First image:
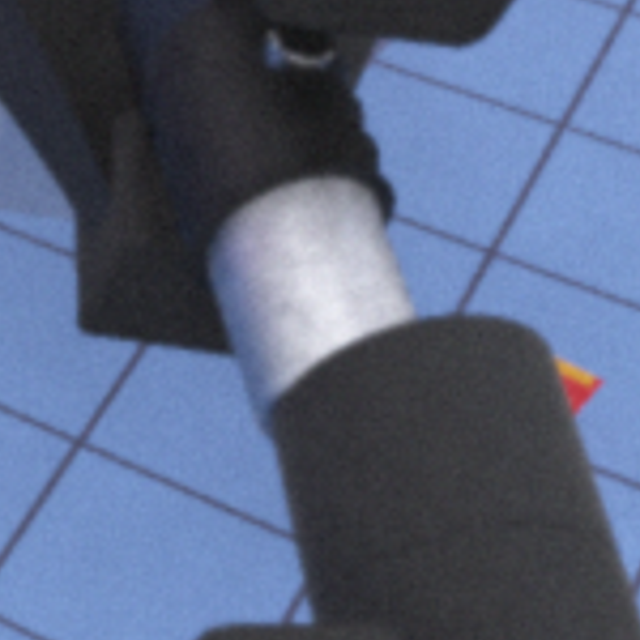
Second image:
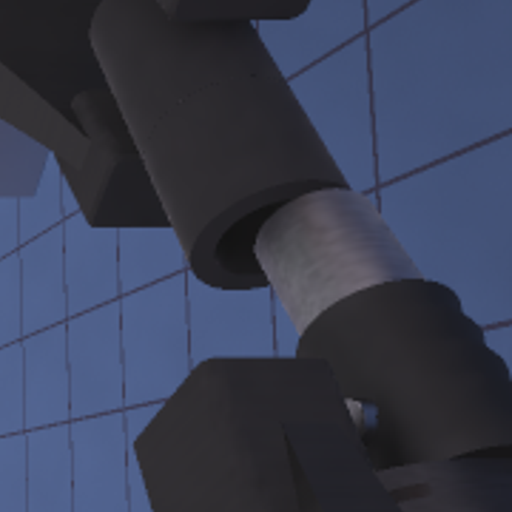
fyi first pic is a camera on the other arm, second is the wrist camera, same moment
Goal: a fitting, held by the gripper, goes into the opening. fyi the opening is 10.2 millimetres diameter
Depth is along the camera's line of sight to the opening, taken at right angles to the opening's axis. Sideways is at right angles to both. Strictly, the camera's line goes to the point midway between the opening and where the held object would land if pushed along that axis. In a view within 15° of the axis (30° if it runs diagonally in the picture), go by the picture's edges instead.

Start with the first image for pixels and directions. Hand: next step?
Tilt the fitting's back end 3° to the right and 6° away from the viewer, pivoting on its tip. Shift the fitting 3.1 mm to the right. Then push it straight in.

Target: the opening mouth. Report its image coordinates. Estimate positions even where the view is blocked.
[407, 401]

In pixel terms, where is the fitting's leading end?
[345, 403]

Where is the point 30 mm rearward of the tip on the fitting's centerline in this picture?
[235, 71]

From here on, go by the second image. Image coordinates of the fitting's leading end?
[312, 230]

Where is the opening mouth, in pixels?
[272, 238]

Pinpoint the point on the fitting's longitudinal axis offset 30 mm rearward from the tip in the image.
[464, 474]

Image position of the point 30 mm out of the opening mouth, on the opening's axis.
[408, 499]

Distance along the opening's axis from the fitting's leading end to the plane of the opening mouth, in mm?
1.4 mm

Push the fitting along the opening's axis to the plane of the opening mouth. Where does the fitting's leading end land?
[306, 220]

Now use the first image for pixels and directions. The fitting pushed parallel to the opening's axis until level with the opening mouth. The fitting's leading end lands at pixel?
[349, 420]

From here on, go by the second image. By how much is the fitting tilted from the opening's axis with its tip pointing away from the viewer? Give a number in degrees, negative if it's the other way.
6
